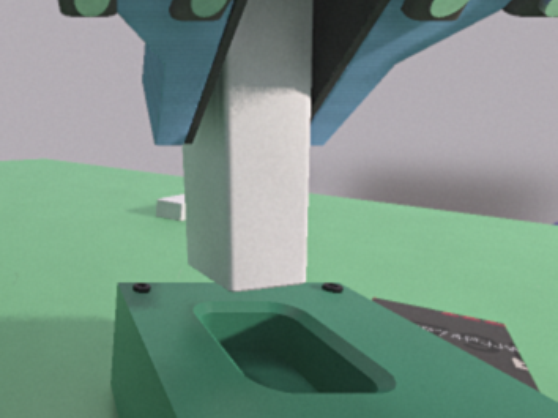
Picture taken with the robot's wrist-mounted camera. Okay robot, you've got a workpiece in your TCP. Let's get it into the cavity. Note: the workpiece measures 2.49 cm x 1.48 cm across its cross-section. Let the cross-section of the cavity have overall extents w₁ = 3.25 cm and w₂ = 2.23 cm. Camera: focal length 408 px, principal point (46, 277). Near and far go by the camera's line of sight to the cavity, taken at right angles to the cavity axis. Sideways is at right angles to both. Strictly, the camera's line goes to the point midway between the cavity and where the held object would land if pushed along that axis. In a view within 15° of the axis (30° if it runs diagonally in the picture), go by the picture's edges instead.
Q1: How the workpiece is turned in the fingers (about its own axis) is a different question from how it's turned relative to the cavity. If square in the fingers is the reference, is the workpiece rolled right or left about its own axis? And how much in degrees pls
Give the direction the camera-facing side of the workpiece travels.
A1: 0°
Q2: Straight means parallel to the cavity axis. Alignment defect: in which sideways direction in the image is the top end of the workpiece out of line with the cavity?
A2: Left
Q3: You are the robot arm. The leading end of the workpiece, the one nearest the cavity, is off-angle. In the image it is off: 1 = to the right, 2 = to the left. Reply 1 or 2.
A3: 1
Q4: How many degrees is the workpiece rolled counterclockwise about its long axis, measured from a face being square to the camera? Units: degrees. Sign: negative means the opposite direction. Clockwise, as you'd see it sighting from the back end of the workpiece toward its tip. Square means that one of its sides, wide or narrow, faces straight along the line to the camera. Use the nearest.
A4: +24
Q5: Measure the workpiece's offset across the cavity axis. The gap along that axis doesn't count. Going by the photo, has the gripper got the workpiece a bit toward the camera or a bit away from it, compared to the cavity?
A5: A bit away from the camera, 6 mm.
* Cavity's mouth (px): (278, 338)
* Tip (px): (238, 273)
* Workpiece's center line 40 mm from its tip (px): (236, 74)
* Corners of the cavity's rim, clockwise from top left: (196, 304), (288, 304), (396, 386), (262, 386)
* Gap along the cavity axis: 10 mm
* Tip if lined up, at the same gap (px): (288, 290)
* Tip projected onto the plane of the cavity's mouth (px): (231, 316)
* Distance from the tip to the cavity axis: 11 mm
